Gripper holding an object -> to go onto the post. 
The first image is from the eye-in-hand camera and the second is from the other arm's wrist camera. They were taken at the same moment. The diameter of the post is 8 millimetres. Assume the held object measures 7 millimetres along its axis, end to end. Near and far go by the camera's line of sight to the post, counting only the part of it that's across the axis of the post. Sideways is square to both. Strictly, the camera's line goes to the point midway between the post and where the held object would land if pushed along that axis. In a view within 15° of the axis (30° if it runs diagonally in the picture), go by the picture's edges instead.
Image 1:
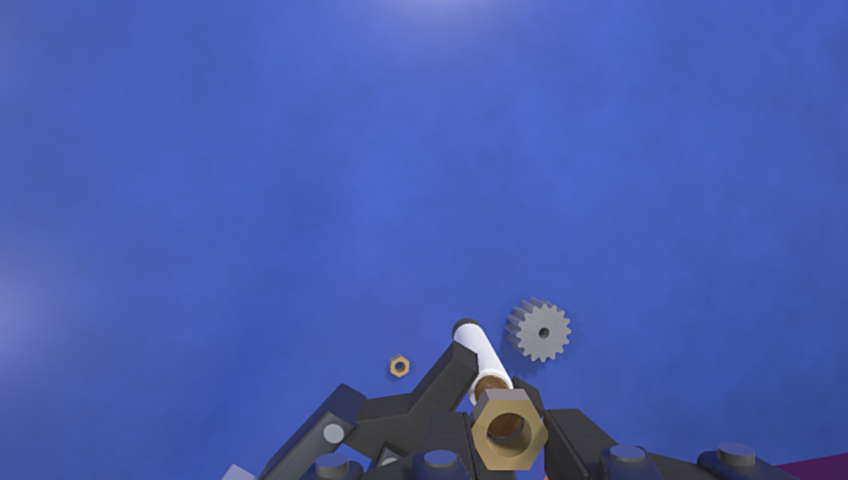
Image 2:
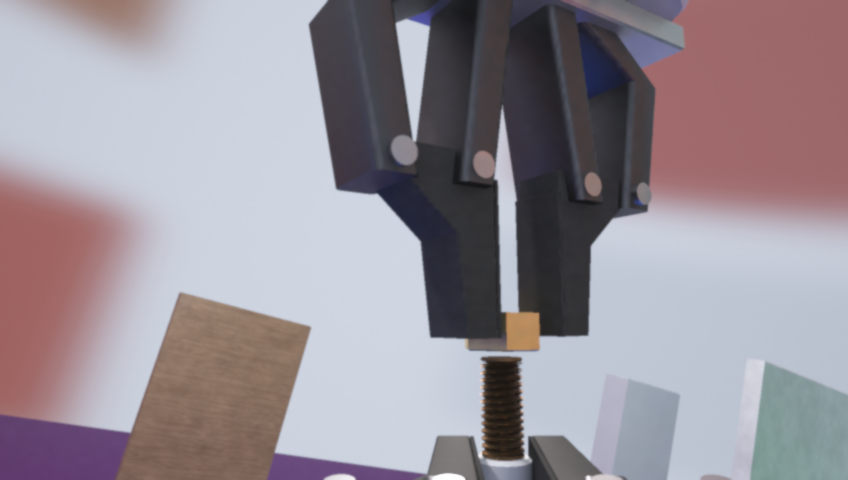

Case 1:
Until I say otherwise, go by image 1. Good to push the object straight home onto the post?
Yes. It's lined up and straight, so slide it straight on.
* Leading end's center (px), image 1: (503, 421)
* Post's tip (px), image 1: (502, 418)
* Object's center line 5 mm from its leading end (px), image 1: (507, 431)
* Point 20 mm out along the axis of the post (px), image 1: (520, 463)
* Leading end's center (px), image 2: (501, 350)
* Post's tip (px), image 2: (501, 357)
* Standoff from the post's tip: 1.3 mm
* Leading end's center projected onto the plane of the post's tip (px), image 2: (501, 357)
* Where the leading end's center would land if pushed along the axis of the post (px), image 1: (502, 419)
